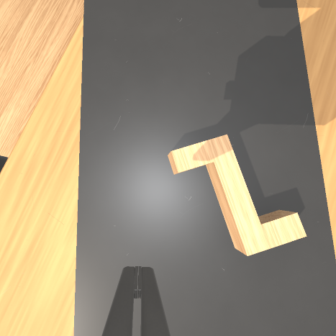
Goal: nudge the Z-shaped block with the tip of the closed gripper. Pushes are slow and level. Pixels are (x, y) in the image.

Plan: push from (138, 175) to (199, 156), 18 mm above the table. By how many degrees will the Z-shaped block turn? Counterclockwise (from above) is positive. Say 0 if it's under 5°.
-17

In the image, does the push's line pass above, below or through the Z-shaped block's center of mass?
Above it

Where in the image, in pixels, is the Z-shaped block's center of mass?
(231, 192)

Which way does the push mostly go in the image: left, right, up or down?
right
